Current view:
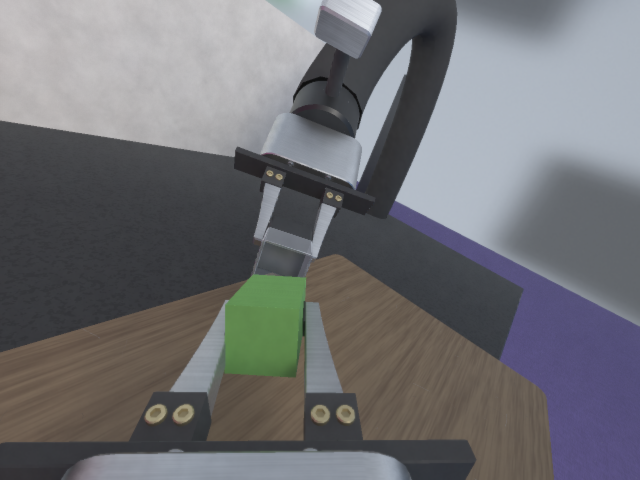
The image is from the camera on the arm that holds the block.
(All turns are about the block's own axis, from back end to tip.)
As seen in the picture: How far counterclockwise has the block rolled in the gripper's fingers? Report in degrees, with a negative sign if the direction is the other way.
0
